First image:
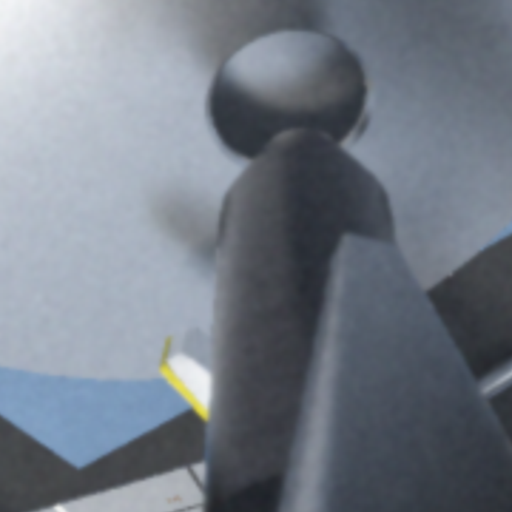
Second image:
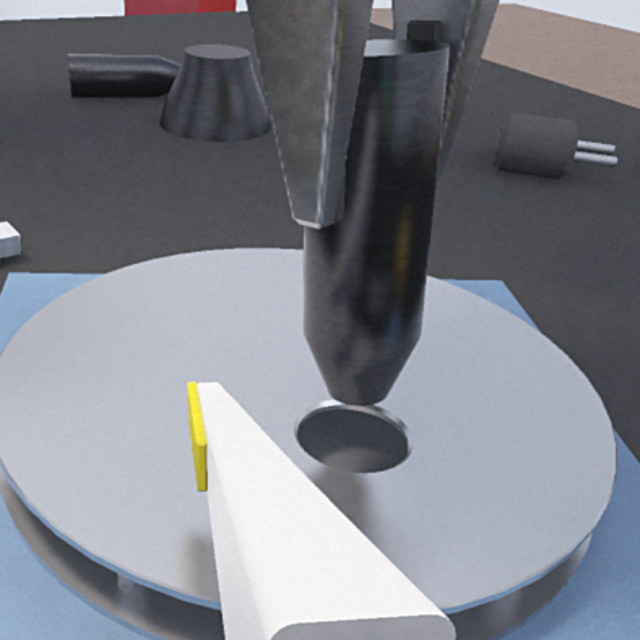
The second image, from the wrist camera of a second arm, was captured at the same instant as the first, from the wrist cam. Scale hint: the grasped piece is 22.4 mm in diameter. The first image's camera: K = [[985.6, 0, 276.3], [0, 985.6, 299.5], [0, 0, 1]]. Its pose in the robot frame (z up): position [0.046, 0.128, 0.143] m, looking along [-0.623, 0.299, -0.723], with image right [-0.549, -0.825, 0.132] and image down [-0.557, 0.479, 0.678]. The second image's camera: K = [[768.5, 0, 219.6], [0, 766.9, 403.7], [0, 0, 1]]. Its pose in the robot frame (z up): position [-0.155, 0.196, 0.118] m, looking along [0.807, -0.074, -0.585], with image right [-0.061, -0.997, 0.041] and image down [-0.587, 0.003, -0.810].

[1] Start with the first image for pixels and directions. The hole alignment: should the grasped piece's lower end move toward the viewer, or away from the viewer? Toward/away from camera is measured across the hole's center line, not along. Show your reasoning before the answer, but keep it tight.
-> The first image: tip at (302, 165), hole at (290, 107)
The second image: tip at (357, 390), hole at (353, 434)
Let g be the gap along the axis, d the offset away from the first image's camera, and s the offset to the right in the first image
s ≈ -0.5 mm
In the first image it looks 8.1 mm out along the axis: 0.55 g + 0.84 d = 8.1
In the second image it looks 8.7 mm out along the axis: 0.8 g - 0.6 d - 0.03 s = 8.7
Solving: g = 12.1 mm, d = 1.7 mm
=> Toward
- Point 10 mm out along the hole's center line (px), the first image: (300, 145)
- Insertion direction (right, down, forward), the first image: [-0.13, -0.68, 0.72]
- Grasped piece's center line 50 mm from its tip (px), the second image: (372, 131)
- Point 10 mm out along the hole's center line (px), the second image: (360, 395)
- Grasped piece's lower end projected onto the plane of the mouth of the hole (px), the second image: (349, 438)
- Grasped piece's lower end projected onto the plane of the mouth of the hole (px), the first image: (289, 117)

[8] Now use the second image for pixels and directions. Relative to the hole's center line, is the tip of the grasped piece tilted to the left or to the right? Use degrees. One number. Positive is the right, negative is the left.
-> 6

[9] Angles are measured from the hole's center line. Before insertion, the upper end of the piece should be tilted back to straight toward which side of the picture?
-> Right

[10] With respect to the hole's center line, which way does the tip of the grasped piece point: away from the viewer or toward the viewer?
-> Toward
